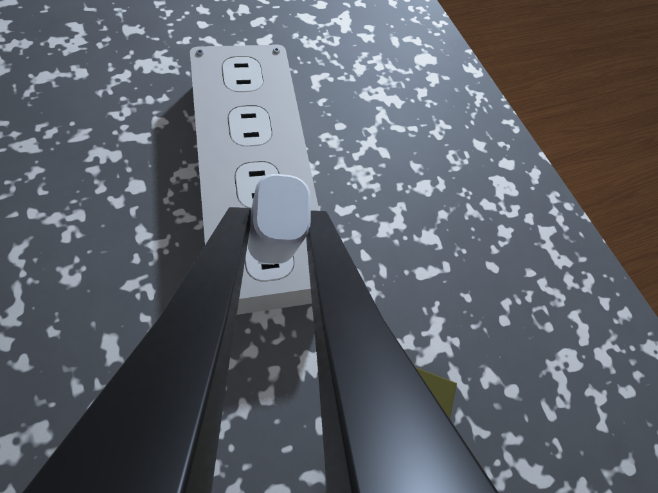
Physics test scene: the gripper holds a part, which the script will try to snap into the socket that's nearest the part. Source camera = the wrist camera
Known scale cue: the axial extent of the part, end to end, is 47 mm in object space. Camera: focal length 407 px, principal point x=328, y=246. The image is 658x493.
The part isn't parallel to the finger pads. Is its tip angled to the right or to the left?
left
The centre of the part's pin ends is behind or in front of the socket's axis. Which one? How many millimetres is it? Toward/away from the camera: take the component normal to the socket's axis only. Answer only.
in front, 5.9 mm
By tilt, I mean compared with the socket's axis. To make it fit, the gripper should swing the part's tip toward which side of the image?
Right
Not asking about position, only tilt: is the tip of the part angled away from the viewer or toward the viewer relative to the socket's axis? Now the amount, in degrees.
away, 10 degrees
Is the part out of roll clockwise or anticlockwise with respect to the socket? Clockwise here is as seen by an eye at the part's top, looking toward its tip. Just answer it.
clockwise
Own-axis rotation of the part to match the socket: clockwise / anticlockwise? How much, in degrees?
anticlockwise, 10 degrees
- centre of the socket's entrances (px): x=268, y=252
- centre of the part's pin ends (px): x=266, y=247
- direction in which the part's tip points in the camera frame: [-0.25, 0.26, 0.93]
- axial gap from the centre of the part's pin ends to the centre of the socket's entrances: 18.6 mm
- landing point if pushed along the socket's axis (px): x=267, y=264
